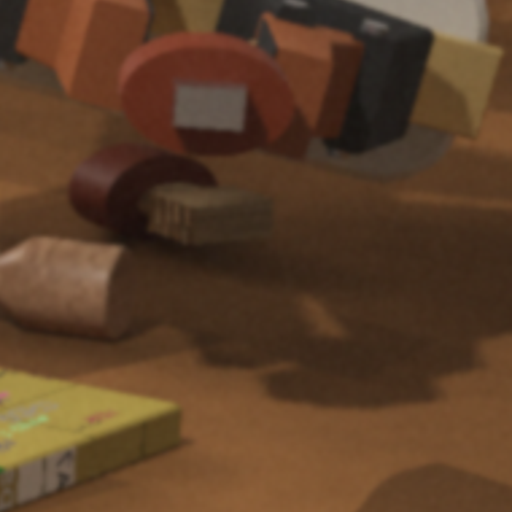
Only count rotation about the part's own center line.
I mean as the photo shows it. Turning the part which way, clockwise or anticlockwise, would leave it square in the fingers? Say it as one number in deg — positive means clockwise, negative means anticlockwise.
+11
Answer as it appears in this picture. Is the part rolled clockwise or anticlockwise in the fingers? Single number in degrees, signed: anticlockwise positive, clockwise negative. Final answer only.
+11
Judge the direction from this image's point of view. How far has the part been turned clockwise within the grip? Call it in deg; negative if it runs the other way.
-11
